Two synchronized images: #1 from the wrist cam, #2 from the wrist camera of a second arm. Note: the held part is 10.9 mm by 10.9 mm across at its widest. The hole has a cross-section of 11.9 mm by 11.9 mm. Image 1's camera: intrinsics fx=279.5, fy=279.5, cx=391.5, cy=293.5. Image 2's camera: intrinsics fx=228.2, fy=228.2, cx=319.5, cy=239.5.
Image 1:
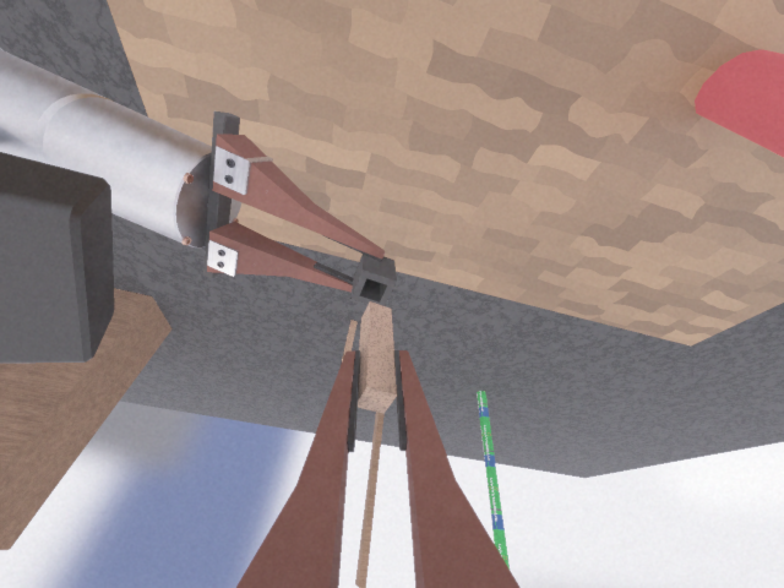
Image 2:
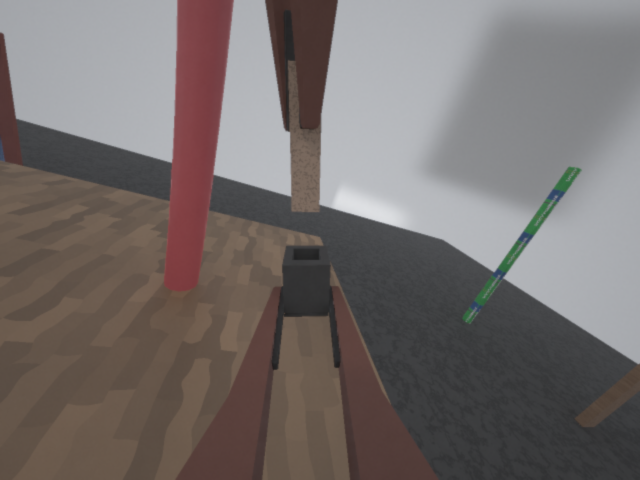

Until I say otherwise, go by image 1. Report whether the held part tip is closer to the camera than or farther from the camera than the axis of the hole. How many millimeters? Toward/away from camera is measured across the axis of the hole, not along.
Farther, 0.4 mm

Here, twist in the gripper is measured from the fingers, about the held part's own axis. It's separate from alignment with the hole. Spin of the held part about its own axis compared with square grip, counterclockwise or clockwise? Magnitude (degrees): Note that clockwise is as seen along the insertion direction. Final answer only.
Clockwise, 23.2°

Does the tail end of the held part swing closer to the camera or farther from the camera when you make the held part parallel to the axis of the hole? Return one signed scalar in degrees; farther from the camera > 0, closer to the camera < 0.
0.0

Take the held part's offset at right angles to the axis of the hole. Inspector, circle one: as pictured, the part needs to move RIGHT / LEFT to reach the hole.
Left

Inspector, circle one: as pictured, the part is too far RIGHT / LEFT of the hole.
Right

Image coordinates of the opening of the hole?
(373, 290)

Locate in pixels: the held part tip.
(376, 313)

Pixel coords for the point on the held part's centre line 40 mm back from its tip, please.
(375, 380)

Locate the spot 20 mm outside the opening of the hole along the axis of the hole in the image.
(372, 312)

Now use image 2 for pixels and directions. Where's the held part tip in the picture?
(306, 208)

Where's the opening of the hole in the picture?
(306, 254)

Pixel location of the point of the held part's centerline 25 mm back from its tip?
(306, 142)

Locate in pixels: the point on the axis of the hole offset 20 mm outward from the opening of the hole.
(306, 209)

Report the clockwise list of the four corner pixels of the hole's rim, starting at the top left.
(293, 248), (319, 248), (320, 260), (292, 260)

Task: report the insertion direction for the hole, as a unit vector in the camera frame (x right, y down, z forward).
[-0.02, 0.93, 0.37]

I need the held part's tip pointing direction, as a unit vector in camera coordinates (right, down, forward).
[-0.02, 0.93, 0.37]

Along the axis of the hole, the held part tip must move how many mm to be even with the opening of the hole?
20.0 mm

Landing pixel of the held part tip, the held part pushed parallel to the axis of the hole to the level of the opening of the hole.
(306, 252)

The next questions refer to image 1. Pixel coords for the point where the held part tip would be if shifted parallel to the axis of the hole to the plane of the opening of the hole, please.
(376, 291)

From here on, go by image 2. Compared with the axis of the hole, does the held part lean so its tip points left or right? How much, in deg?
0.0°
